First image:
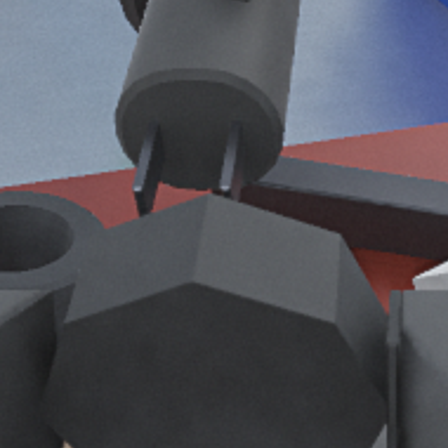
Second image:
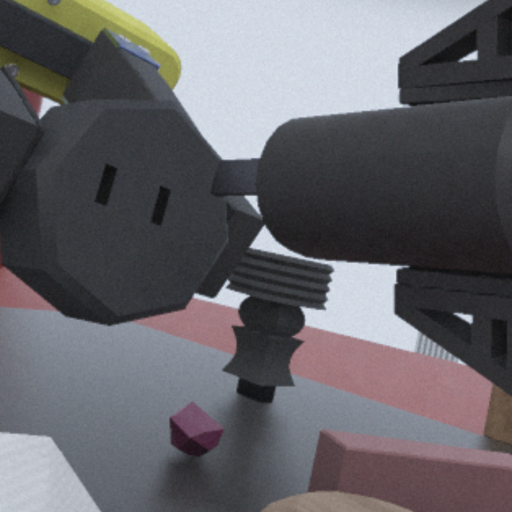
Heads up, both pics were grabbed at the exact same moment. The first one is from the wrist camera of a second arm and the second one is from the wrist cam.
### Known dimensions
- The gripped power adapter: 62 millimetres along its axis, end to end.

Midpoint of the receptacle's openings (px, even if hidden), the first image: [255, 306]
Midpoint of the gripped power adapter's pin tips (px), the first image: [184, 205]
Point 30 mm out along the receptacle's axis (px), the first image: [272, 176]
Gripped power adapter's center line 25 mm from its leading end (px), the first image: [204, 108]
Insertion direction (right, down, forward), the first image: [0.00, 0.72, -0.70]
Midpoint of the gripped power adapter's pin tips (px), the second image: [241, 190]
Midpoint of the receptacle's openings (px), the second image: [134, 195]
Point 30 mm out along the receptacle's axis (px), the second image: [238, 195]
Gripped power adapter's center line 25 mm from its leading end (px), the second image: [342, 188]
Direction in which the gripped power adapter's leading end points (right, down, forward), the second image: [-0.71, 0.00, 0.70]
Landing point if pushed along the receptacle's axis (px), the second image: [187, 190]
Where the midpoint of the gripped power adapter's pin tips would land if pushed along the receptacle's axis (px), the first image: [168, 280]
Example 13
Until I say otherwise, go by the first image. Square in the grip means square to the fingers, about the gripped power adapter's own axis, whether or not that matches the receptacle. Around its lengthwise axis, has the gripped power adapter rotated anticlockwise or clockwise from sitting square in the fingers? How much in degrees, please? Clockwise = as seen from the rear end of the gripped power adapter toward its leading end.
19 degrees clockwise
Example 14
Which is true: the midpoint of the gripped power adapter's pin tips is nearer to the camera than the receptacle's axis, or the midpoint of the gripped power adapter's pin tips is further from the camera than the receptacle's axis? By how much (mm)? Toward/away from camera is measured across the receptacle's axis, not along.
2.0 mm nearer
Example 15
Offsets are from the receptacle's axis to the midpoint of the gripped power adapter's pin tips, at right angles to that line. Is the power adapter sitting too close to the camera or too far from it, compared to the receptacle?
Too close
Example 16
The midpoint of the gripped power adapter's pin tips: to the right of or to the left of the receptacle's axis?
Left
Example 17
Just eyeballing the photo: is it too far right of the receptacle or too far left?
It's too far left.
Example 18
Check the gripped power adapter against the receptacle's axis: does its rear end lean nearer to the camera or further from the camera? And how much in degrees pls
0 degrees
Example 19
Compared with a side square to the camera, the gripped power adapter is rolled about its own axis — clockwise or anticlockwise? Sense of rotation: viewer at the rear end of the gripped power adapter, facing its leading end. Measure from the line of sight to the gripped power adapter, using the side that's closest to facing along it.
Clockwise
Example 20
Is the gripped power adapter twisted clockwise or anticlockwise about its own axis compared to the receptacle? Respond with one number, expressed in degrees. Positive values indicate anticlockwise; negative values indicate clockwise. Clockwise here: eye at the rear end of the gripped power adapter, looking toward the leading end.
-1
